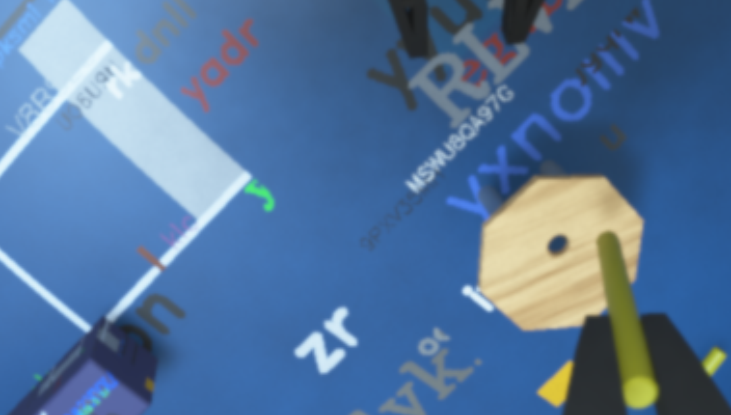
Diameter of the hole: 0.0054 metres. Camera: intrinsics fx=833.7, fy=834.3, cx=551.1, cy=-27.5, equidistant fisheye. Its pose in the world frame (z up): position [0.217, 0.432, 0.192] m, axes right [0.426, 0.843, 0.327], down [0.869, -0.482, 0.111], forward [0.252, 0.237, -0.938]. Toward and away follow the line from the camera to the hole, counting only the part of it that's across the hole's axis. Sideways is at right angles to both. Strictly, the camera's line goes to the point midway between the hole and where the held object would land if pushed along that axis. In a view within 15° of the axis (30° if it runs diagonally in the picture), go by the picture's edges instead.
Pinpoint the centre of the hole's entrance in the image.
(559, 246)
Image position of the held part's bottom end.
(607, 241)
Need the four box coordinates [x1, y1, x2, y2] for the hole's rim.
[548, 235, 570, 256]
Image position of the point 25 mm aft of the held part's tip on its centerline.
(616, 282)
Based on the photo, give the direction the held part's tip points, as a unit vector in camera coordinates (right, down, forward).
[0.00, 0.00, 1.00]
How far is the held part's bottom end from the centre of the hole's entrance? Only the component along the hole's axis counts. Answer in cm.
1.26 cm
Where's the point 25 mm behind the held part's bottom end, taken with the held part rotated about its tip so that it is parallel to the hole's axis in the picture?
(658, 291)
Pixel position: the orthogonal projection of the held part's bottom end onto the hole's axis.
(579, 269)
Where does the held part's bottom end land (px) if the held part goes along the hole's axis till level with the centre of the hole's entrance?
(586, 219)
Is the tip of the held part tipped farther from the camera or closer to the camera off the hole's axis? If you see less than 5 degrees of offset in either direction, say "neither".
farther
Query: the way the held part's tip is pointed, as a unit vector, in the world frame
[0.25, 0.24, -0.94]
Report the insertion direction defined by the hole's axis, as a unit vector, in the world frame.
[0.00, 0.00, -1.00]
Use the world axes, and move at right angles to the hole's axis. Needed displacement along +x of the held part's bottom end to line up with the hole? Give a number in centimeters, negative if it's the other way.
0.23
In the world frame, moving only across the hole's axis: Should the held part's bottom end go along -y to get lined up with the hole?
yes
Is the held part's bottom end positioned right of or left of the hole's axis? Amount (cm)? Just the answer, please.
0.87 cm right
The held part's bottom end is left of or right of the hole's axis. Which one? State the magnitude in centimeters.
0.87 cm right
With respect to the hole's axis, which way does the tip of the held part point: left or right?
right
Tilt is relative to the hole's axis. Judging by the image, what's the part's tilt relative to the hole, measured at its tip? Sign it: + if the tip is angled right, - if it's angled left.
11°
